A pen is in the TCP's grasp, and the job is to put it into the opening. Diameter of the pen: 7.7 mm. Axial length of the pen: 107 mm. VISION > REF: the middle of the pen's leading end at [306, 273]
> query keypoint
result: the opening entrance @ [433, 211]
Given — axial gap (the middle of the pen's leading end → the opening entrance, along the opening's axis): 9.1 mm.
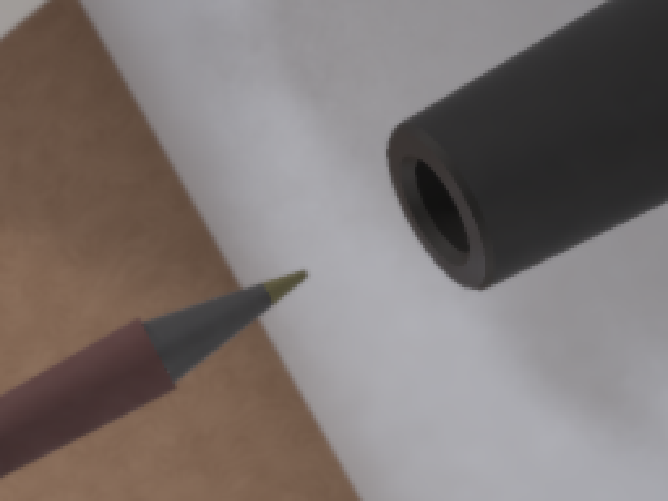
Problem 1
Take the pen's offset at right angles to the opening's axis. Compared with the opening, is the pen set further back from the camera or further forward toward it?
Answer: Further back
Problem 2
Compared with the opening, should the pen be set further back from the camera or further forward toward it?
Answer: Further forward
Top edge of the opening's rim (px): [408, 165]
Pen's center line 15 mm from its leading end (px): [139, 362]
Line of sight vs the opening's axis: 75°
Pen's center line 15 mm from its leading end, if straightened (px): [139, 362]
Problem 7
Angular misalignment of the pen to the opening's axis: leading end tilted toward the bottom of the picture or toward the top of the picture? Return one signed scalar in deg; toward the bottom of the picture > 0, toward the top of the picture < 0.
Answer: 0
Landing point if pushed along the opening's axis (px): [427, 208]
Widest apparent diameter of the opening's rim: 105 px
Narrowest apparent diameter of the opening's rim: 36 px
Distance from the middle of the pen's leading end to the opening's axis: 1.0 mm
